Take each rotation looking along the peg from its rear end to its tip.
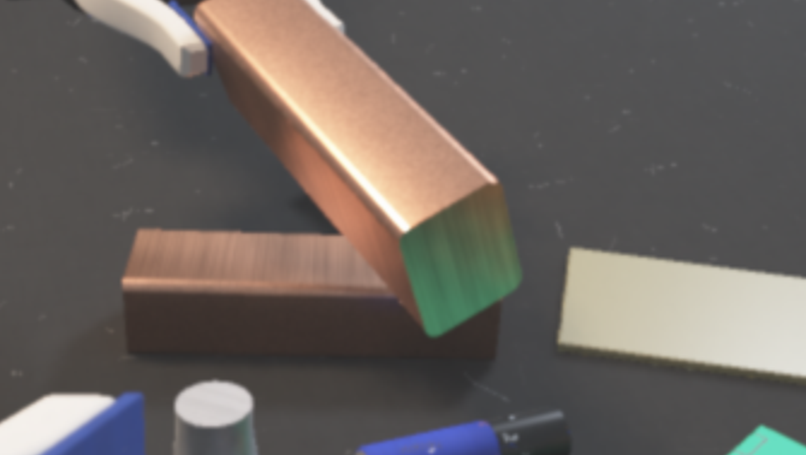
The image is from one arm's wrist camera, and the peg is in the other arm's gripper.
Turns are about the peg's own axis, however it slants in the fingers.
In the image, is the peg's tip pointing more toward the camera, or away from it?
Toward

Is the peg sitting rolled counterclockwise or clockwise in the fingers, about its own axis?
Clockwise

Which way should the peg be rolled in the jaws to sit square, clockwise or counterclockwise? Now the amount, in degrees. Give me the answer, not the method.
21.9° counterclockwise
